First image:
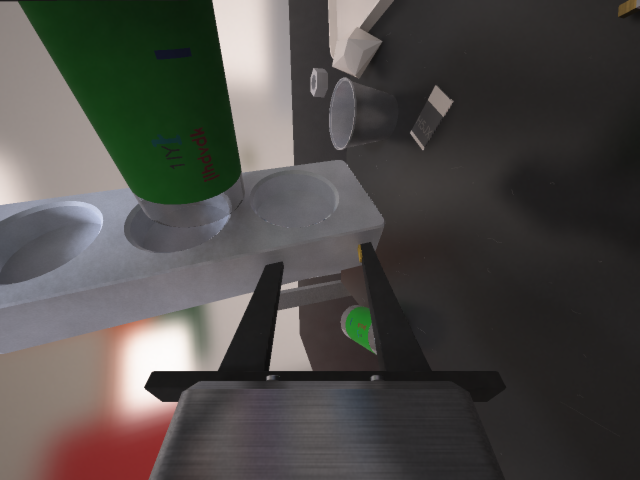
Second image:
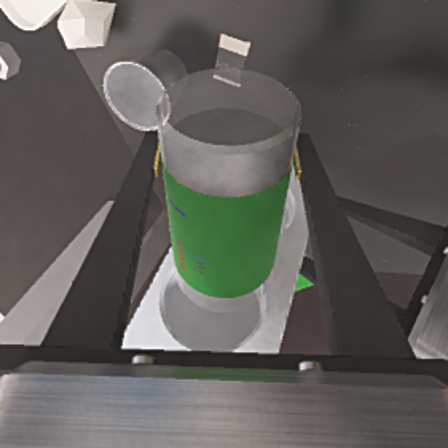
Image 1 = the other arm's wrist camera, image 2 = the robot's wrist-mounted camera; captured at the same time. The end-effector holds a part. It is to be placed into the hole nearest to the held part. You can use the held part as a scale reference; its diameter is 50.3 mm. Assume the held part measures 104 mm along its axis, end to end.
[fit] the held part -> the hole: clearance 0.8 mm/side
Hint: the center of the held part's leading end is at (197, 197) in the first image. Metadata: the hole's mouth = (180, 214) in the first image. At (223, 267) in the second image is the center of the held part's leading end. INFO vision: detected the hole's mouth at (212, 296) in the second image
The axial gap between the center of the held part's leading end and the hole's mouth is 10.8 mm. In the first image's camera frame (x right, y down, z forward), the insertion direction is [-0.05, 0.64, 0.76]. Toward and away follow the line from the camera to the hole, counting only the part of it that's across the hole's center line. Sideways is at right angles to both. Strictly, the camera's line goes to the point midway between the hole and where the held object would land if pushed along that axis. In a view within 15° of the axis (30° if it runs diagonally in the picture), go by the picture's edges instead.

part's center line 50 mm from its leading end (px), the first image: (159, 93)
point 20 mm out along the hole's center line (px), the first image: (165, 184)
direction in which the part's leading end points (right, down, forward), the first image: [-0.09, 0.66, 0.74]
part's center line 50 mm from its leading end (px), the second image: (225, 204)
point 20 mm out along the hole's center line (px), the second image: (212, 278)
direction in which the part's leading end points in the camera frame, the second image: [0.00, 0.75, 0.66]
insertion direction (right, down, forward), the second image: [0.01, 0.72, 0.69]
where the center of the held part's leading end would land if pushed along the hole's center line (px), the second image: (223, 277)
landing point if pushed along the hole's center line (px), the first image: (203, 211)

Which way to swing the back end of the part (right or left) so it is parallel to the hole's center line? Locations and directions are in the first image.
left

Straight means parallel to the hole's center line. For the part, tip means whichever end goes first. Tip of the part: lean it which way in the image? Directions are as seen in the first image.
Right

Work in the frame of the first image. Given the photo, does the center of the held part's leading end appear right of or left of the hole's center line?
right

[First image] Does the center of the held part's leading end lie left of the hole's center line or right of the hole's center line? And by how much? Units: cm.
right, 1.1 cm
